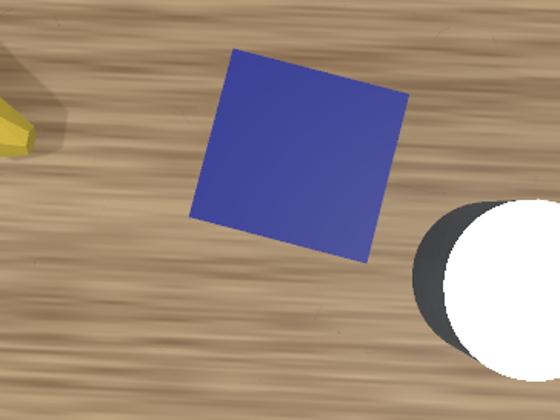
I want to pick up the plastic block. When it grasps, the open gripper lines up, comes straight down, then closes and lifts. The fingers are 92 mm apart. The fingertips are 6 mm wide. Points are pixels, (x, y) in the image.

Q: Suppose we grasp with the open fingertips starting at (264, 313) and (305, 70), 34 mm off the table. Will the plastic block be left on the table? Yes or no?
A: No
